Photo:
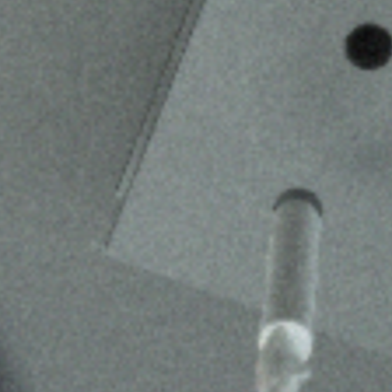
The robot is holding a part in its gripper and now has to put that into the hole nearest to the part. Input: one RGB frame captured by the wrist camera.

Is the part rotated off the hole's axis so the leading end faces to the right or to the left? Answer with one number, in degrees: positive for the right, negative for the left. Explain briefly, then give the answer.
Leading end at [296, 219]
30 mm back along its center line: [283, 374]
If it were straight, that would be at [291, 374]
The difference has a component of 8.1 px to the left
At about 11.93 px/mm, that's 8.1 / 11.93 = 0.7 mm
Its back end leans asin(0.7 / 30) = 1° that way, so its leading end points to the right
=> 1
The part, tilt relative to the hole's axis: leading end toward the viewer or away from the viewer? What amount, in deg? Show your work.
If it were straight, the part would be seen about 26° from end-on
It's seen about 26° from end-on
Its back end leans 26 - 26 = 0°
=> 0 degrees
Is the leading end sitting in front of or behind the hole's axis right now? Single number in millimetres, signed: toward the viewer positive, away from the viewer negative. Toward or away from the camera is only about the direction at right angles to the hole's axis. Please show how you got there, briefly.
Leading end at [296, 219], hole at [297, 209]
Gap along the axis ≈ 11.8 mm
Pushed straight in, it lands at [297, 167]
Its miss has a component of 42.0 px toward the viewer
Scale that way ≈ 9.08 px/mm
Offset = 42.0 / 9.08 = 4.6 mm
=> 4.6
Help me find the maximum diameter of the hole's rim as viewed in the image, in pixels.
49
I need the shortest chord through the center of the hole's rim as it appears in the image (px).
44
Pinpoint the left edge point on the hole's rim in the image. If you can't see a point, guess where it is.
[273, 209]
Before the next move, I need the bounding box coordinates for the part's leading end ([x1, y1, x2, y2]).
[277, 202, 315, 236]
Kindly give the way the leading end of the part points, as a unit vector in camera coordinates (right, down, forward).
[0.05, -0.48, 0.88]
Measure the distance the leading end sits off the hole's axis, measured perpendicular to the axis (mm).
4.6
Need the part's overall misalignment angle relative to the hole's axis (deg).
1
